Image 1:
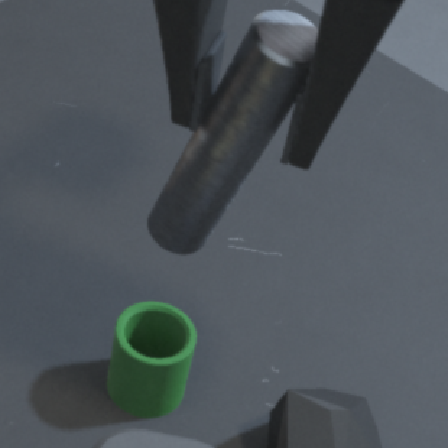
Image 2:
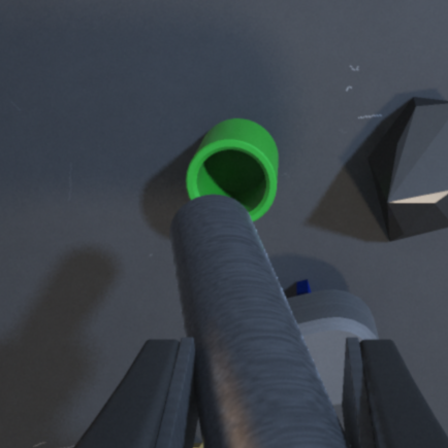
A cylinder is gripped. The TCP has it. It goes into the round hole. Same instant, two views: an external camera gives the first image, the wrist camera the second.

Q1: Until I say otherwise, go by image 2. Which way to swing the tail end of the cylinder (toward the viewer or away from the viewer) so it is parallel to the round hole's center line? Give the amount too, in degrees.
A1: toward, 0.4°
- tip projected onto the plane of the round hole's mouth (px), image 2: [229, 174]
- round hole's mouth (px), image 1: [155, 331]
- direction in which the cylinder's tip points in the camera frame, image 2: [-0.24, -0.49, 0.84]
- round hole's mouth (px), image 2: [231, 184]
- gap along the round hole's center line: 42.5 mm
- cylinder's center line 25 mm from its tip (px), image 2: [228, 290]
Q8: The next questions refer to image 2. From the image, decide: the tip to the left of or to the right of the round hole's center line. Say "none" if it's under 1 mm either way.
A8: left
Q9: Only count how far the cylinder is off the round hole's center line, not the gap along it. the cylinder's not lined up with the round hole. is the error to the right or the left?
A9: to the left
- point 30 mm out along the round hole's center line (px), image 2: [220, 222]
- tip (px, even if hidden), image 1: [176, 230]
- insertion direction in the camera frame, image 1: [-0.05, 0.73, 0.68]
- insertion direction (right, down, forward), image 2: [0.00, -0.43, 0.90]
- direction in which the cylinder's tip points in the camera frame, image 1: [-0.23, 0.57, 0.79]
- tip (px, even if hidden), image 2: [211, 230]
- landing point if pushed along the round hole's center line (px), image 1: [158, 324]
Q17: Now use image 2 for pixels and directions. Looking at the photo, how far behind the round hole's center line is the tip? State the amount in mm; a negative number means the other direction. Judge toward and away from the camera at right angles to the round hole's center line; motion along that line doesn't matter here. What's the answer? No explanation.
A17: -2.7
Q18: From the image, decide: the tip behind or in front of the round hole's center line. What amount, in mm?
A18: in front, 2.7 mm
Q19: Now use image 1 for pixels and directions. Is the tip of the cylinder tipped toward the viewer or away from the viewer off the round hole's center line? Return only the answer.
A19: away
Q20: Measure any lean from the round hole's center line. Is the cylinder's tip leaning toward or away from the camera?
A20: It's leaning away from the camera.
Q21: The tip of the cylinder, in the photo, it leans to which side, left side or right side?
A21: left
